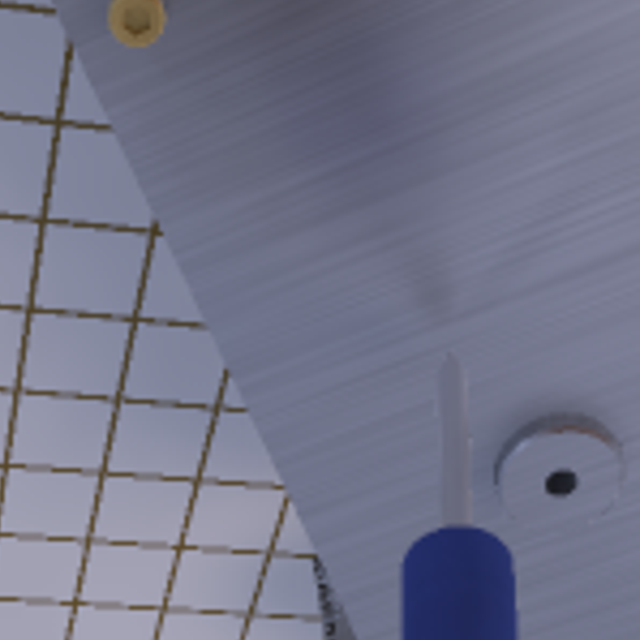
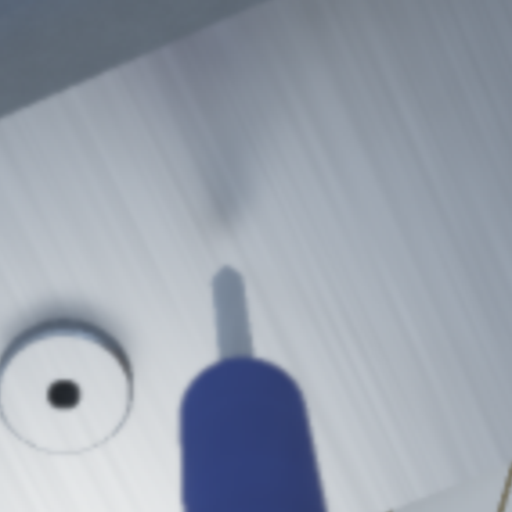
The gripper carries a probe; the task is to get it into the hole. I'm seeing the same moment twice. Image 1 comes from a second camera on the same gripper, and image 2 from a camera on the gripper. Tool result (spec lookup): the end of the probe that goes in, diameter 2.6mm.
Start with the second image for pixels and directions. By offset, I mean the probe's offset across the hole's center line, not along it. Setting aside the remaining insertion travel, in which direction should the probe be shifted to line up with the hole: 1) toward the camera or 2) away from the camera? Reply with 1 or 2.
2

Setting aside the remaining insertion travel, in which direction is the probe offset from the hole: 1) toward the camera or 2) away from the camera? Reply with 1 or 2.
1

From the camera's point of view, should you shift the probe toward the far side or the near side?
The far side

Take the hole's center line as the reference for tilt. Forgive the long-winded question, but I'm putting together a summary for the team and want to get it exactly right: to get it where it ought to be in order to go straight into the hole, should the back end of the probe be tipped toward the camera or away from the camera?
Away

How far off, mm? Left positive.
-14 mm

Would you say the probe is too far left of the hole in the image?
No

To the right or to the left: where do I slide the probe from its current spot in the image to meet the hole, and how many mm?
To the left, 14 mm

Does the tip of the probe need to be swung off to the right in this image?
No.

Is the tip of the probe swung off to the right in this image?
Yes.
